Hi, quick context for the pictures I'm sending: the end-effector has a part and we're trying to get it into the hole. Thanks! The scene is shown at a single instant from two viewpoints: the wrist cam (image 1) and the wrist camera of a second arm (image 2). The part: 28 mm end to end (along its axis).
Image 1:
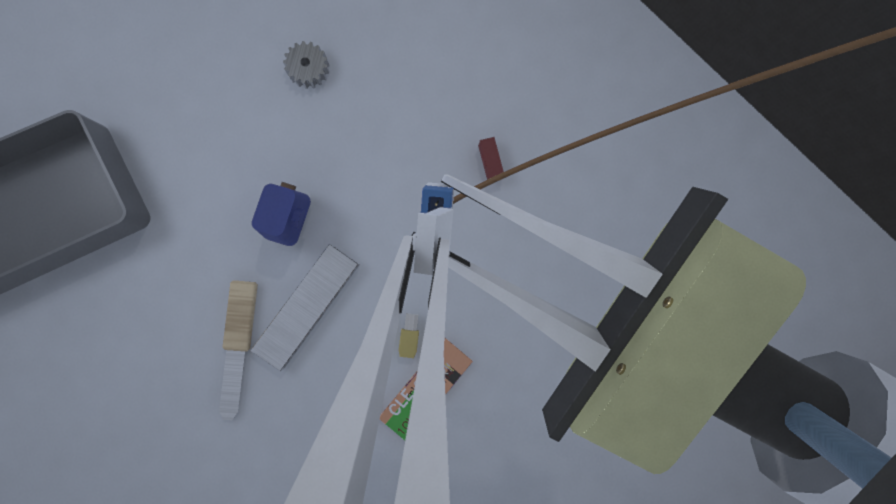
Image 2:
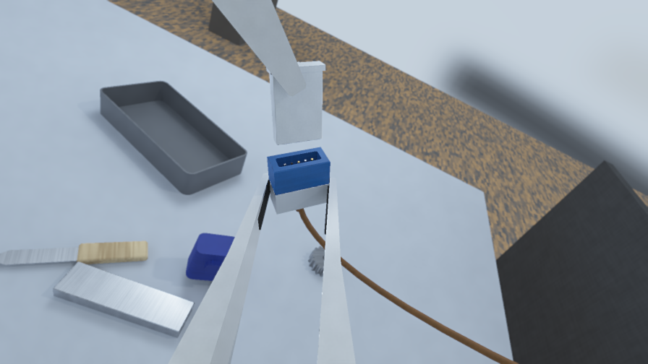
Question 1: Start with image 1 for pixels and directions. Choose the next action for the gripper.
Tilt the part's tail end 9 deg right and 3 deg down in the image, pivoting on its tip. Shift the part 0.5 cm left and 0.2 cm up in the image. Then guide it straight in.
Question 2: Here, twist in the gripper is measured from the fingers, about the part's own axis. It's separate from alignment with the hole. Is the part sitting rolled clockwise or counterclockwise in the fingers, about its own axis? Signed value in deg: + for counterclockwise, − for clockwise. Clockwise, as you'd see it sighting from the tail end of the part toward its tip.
0
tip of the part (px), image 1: x=444, y=231
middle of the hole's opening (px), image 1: x=434, y=219
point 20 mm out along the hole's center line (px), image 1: x=429, y=229
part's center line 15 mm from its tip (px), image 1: x=434, y=238
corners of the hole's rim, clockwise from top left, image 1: x=428, y=196, x=444, y=197, x=440, y=243, x=425, y=241
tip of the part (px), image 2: x=298, y=139
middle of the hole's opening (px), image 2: x=298, y=158
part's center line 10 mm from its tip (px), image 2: x=297, y=114
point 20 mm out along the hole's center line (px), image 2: x=298, y=117
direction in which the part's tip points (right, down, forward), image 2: [-0.02, 0.86, 0.51]
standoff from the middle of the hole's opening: 1.3 cm
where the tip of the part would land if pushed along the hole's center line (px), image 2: x=298, y=166
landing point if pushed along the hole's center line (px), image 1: x=446, y=225
